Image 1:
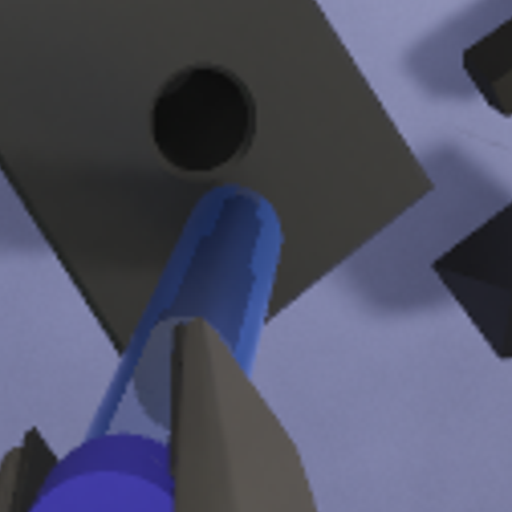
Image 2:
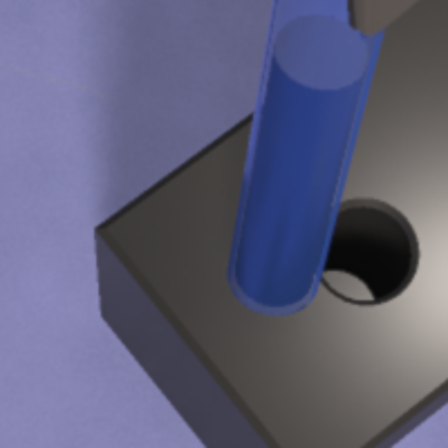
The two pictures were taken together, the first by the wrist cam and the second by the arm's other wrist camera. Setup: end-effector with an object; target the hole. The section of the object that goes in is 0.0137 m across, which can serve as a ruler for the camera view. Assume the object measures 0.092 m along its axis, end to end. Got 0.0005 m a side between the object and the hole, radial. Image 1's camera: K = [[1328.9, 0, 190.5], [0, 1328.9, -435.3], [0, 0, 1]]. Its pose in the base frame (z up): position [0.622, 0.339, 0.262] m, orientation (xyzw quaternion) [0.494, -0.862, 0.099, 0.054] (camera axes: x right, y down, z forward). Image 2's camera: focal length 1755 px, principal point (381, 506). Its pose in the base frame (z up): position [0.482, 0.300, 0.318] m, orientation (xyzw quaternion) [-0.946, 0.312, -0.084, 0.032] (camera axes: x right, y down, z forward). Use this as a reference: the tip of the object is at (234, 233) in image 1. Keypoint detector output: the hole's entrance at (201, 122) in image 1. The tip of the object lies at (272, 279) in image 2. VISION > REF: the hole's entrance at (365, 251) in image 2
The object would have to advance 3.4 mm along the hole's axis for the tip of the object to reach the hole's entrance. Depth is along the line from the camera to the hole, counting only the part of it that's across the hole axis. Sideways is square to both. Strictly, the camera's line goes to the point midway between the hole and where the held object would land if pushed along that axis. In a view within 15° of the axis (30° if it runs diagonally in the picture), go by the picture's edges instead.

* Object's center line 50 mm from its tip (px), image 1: (187, 371)
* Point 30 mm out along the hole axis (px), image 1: (249, 191)
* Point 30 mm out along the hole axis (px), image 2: (394, 194)
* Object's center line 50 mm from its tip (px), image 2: (320, 57)
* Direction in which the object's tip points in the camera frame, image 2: [-0.17, 0.43, 0.88]
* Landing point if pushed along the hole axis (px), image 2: (270, 285)
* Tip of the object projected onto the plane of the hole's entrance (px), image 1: (229, 224)
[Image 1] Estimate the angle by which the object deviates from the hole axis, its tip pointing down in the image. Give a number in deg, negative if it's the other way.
+4
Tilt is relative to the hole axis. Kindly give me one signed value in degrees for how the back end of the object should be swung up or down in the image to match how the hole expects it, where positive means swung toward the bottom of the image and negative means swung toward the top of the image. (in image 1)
+4°
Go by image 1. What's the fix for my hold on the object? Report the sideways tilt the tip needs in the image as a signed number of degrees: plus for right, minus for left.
-19°
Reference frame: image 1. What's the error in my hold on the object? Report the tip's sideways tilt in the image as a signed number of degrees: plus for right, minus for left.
19°
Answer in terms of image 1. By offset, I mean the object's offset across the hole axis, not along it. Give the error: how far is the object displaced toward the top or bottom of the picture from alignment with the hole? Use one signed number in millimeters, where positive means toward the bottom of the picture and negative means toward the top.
+14.8 mm
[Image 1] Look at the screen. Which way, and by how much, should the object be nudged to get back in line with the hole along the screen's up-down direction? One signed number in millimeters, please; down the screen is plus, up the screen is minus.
-14.8 mm
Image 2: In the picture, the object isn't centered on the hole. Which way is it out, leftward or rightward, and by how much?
Leftward, 11.1 mm
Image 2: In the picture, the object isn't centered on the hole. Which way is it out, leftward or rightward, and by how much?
Leftward, 11.1 mm
